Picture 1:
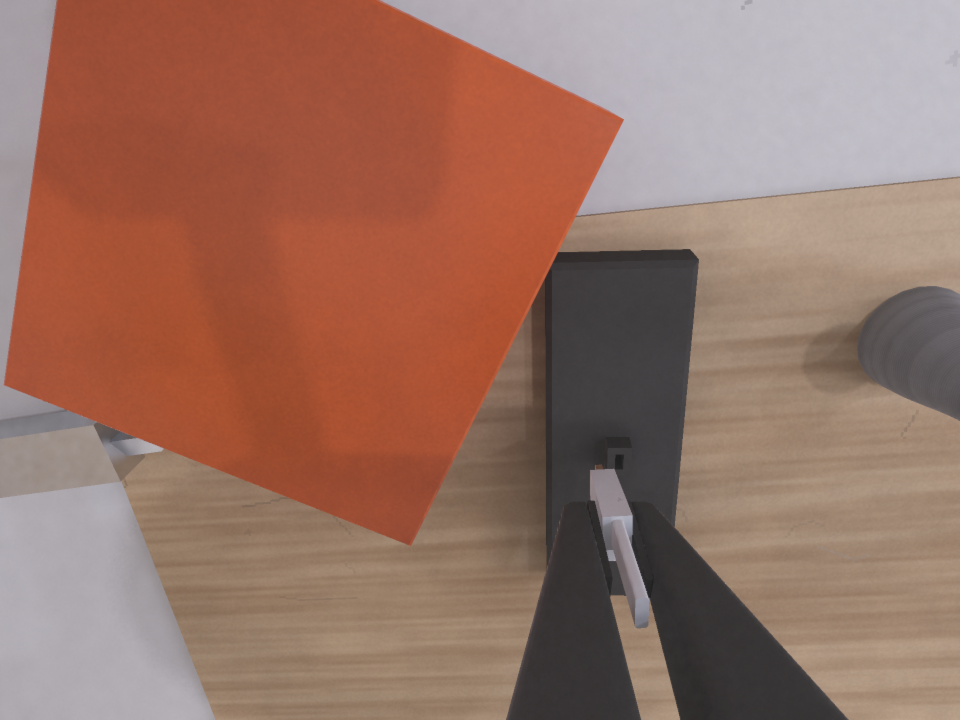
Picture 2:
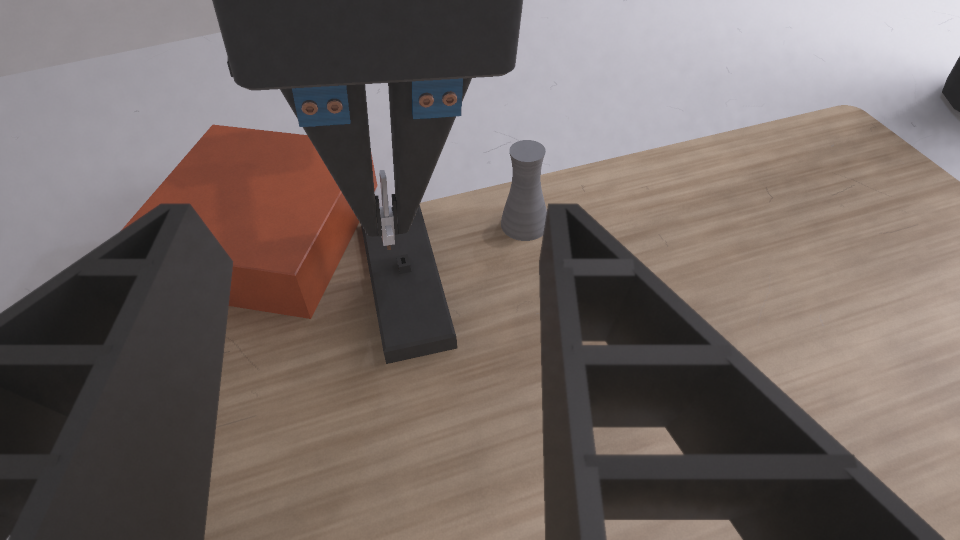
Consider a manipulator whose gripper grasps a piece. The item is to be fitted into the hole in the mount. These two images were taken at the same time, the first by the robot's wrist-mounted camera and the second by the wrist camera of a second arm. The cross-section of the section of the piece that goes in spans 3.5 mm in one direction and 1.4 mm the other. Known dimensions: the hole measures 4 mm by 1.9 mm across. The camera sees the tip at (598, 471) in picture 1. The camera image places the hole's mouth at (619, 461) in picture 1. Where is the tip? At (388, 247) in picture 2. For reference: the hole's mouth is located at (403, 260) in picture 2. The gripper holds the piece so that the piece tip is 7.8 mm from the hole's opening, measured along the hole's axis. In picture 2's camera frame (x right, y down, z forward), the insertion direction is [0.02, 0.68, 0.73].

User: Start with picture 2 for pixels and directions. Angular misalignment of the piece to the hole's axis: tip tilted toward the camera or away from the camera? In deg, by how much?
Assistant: toward, 1°
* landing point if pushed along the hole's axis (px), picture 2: (390, 259)
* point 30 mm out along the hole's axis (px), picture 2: (395, 213)
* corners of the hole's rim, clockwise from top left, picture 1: (615, 454), (623, 454), (623, 469), (614, 469)
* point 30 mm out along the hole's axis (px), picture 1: (638, 548)
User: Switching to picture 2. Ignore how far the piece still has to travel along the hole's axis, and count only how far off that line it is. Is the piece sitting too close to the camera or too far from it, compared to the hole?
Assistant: Too far
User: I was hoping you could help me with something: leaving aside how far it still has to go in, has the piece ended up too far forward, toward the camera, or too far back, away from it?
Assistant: back
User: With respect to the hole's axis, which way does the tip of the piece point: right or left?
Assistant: left
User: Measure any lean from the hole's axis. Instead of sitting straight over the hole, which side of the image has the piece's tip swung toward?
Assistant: Left
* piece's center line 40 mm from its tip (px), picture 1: (639, 604)
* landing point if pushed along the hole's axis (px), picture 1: (595, 452)
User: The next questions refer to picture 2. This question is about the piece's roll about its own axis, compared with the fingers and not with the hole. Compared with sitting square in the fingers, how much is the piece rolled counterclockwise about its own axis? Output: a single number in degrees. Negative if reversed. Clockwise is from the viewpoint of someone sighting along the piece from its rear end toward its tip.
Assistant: +4
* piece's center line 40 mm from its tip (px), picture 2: (383, 178)
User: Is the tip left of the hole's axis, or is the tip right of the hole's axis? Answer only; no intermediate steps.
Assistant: left
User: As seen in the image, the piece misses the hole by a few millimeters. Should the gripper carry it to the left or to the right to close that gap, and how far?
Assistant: To the right, 6 mm
